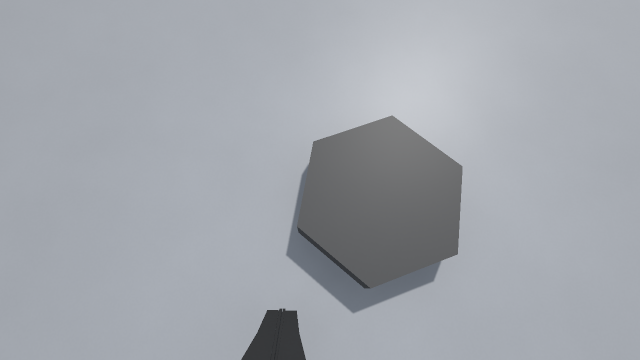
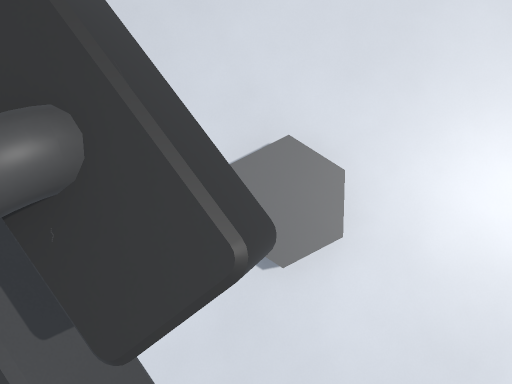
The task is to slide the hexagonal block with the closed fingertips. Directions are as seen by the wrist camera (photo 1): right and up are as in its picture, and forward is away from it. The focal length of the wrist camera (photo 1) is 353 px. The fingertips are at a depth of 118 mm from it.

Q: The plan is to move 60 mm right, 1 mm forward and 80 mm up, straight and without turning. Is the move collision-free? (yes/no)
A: no
